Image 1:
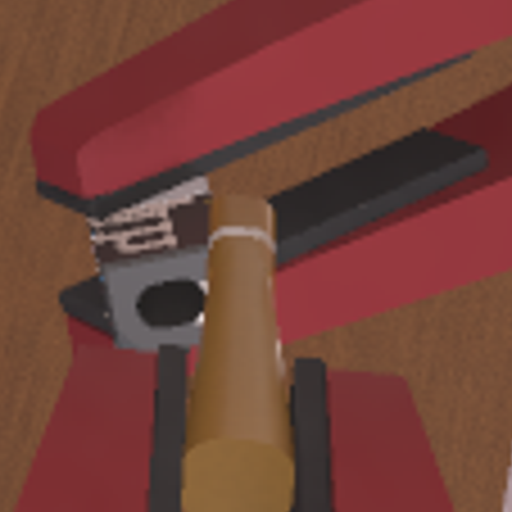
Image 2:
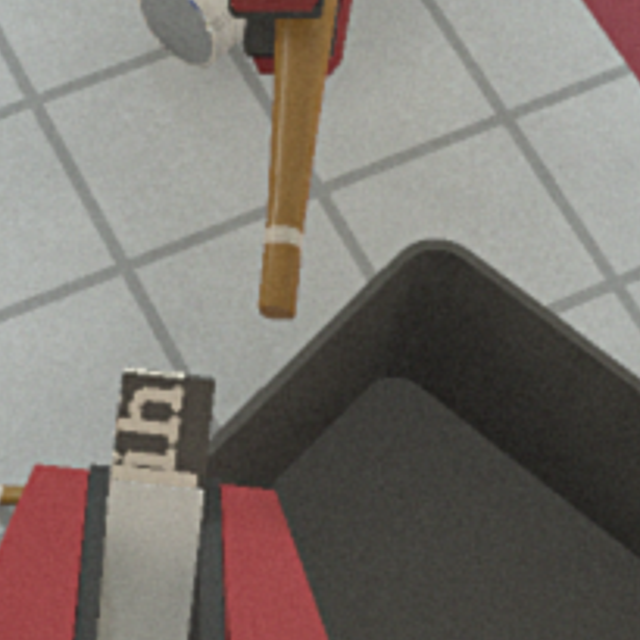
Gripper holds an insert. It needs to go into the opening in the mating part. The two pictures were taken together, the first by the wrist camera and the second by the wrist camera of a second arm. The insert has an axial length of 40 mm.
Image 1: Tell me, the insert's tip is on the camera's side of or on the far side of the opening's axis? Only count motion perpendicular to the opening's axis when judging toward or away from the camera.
Camera's side
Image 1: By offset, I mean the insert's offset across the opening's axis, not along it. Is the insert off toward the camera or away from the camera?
toward the camera
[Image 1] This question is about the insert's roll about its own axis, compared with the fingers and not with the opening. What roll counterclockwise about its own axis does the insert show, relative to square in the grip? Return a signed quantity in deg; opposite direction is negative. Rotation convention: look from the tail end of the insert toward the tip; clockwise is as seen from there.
0
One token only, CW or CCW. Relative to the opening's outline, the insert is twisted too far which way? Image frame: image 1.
CW
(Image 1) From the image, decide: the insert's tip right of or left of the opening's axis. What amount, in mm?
Right, 6.8 mm
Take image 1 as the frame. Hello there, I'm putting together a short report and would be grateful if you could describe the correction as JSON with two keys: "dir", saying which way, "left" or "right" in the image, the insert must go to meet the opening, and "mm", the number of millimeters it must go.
{"dir": "left", "mm": 6.8}
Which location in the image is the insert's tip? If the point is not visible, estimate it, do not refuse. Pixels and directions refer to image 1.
(241, 214)
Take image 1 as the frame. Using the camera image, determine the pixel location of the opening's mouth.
(171, 303)
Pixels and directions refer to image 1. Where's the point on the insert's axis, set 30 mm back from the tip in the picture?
(238, 407)
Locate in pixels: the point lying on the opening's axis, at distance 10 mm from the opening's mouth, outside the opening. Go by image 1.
(186, 360)
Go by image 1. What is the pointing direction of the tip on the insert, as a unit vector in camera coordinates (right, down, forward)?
[0.01, -0.43, 0.90]
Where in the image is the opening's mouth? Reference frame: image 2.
(167, 376)
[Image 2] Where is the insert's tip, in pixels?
(276, 313)
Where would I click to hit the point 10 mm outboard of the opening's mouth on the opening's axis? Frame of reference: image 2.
(179, 267)
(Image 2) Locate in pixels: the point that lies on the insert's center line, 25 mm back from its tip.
(302, 45)
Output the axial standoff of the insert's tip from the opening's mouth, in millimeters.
6.0 mm
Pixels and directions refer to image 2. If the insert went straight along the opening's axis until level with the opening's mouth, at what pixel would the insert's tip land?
(269, 381)
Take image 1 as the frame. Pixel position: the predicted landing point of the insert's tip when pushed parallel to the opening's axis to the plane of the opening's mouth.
(230, 183)
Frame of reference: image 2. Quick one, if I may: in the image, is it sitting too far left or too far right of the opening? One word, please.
right
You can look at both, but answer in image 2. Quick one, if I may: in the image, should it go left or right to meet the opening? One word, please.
left
